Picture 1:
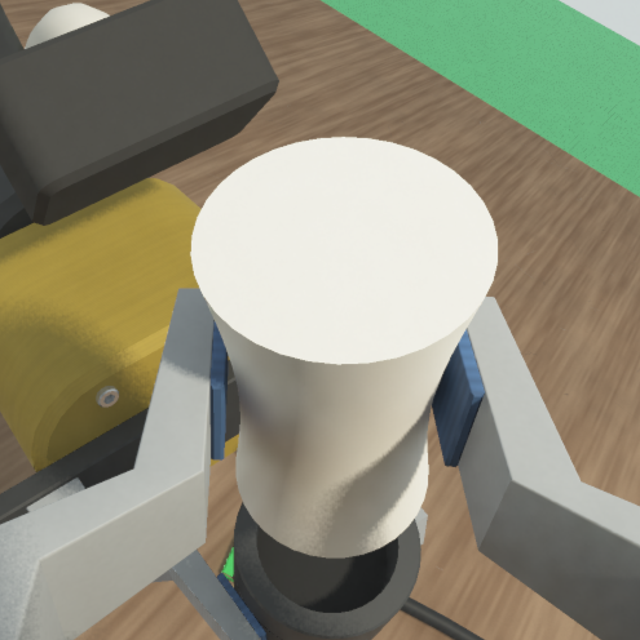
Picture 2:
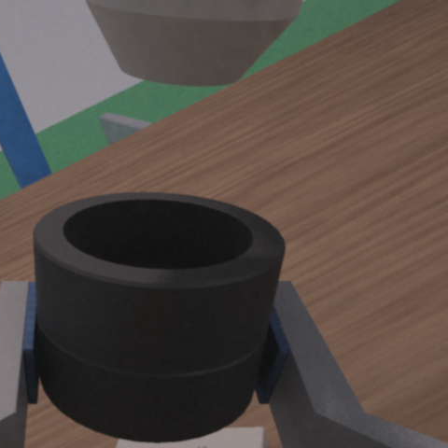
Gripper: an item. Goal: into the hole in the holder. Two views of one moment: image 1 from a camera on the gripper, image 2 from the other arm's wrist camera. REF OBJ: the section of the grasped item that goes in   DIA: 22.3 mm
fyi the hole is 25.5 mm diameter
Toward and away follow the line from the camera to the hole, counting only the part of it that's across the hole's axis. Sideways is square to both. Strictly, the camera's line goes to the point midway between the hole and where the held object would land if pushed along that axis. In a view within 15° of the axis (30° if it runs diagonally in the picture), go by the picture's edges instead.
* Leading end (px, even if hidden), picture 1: (329,494)
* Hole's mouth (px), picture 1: (327,539)
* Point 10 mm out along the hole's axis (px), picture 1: (334,522)
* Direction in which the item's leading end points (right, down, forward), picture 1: [0.08, 0.56, 0.83]
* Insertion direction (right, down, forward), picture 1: [-0.01, 0.51, 0.86]
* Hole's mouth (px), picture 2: (156,229)
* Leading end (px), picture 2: (179,71)
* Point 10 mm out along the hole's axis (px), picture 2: (162,153)
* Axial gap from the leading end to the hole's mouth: 19.6 mm
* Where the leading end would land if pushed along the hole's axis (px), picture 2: (164,235)
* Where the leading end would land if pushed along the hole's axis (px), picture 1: (316,532)
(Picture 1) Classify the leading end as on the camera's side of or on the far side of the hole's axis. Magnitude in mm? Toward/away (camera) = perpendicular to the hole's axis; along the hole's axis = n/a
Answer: 0.5 mm to the far side
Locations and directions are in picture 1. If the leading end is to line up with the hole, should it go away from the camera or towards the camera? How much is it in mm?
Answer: 0.5 mm towards
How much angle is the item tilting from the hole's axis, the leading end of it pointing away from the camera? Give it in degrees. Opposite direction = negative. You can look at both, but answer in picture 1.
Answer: -1
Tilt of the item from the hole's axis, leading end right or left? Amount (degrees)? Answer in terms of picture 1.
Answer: 6° right
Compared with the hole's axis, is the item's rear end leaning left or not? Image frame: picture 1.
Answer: Yes
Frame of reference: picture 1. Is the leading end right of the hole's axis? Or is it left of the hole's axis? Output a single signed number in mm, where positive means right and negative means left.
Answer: -2.2
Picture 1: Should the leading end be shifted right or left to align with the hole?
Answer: Right
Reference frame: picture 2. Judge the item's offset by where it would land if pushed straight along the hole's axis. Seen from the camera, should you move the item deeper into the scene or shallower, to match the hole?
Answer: Deeper
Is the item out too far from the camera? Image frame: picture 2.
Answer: No
